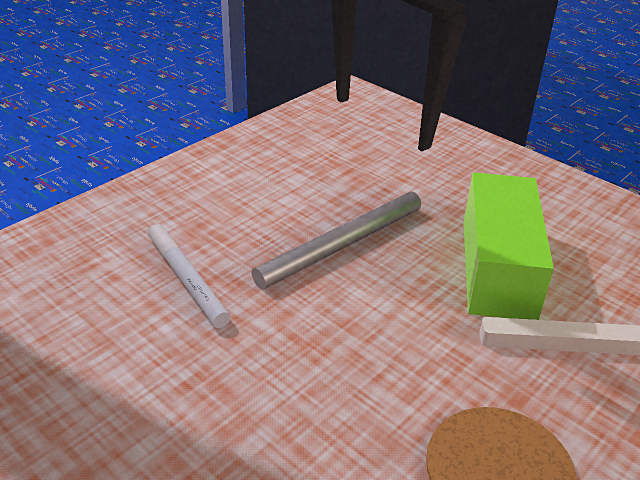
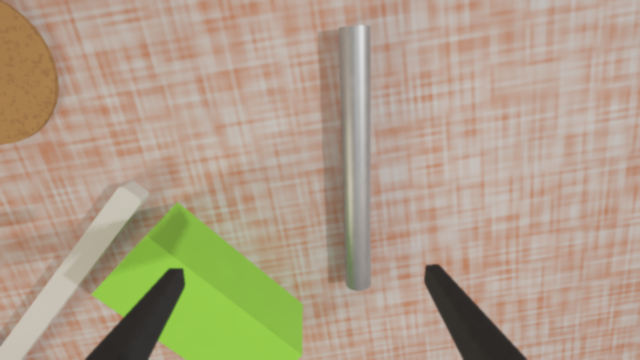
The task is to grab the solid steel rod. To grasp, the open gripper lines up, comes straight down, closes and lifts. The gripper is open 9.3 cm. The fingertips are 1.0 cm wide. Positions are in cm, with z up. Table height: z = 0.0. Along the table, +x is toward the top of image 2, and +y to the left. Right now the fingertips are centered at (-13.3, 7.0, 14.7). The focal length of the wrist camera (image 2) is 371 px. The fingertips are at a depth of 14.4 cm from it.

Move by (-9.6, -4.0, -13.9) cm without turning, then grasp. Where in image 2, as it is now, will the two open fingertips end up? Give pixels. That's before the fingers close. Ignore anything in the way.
(299, 282) and (411, 280)

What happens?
It swings in the fingers, since they grip too far from its center of mass.

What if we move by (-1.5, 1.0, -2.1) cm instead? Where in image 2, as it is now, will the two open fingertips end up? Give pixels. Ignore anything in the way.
(179, 279) and (385, 276)

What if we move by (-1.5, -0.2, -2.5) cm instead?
(208, 274) and (409, 271)

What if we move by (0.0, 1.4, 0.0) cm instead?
(148, 277) and (390, 274)

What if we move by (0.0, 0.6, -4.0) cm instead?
(196, 230) and (386, 228)

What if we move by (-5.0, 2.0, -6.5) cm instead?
(194, 289) and (351, 287)

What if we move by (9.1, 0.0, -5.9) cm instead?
(201, 32) and (403, 33)

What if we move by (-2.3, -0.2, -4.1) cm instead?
(218, 271) and (400, 269)
